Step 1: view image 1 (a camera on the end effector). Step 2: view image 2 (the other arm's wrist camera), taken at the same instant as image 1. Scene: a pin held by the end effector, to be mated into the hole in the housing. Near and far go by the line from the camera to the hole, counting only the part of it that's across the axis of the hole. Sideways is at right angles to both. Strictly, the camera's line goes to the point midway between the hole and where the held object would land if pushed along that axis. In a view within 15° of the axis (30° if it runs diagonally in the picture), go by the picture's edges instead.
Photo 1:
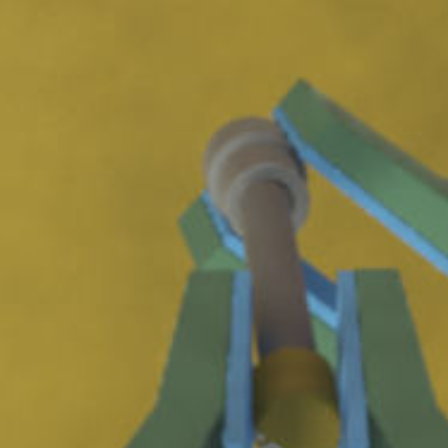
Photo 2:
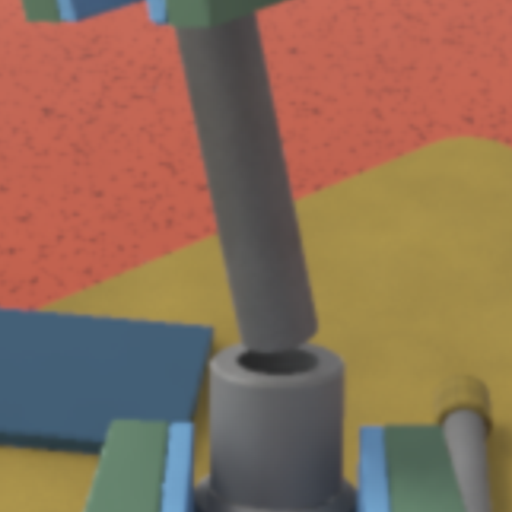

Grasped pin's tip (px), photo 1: [263, 202]
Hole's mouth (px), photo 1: [268, 204]
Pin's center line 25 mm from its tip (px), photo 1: [278, 300]
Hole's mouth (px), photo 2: [278, 360]
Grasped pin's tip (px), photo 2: [279, 333]
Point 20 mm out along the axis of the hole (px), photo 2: [281, 148]
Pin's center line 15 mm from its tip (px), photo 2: [249, 184]
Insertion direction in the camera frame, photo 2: [-0.02, 0.98, 0.22]
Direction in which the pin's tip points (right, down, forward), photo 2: [0.18, 0.93, 0.33]
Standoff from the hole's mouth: 2.2 mm
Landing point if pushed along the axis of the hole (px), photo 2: [279, 355]
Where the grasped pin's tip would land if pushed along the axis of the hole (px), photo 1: [261, 198]
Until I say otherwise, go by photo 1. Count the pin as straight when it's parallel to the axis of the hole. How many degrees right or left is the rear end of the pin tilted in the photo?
7° left.
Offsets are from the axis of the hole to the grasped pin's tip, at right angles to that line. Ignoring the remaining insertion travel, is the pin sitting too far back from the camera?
No.
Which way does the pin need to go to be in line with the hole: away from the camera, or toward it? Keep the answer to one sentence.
It needs to go away from the camera.
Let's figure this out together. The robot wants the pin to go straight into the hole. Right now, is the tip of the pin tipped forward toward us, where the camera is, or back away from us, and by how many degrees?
Forward toward us, 11 degrees.
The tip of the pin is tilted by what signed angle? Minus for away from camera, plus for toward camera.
+11°
